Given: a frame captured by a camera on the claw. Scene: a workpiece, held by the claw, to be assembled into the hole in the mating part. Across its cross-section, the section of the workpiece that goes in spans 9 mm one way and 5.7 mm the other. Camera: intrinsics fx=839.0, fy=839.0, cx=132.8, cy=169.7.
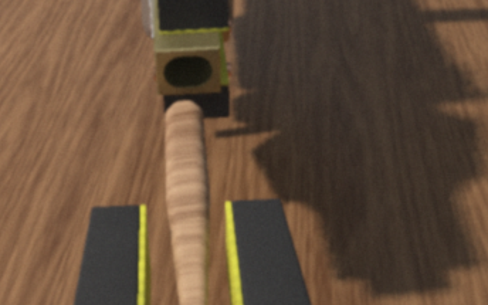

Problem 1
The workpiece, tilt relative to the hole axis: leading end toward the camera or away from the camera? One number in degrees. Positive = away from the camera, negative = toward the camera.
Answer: 0

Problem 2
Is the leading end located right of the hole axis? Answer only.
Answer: no

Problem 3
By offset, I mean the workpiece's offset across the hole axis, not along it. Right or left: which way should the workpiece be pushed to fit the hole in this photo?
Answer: It should be pushed to the right.

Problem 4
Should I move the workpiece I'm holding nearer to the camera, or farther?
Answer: I should move it nearer.

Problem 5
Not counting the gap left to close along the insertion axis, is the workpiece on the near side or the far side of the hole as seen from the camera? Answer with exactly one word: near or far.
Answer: far

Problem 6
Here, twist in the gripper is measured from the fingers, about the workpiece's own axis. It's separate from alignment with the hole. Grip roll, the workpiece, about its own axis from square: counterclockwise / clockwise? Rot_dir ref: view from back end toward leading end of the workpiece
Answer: counterclockwise
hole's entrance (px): [188, 72]
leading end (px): [183, 107]
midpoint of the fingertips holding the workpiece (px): [187, 236]
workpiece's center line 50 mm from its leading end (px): [190, 240]
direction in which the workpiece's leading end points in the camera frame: [0.02, -0.56, 0.83]
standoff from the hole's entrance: 5.2 mm
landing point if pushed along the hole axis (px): [183, 96]
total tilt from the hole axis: 0°
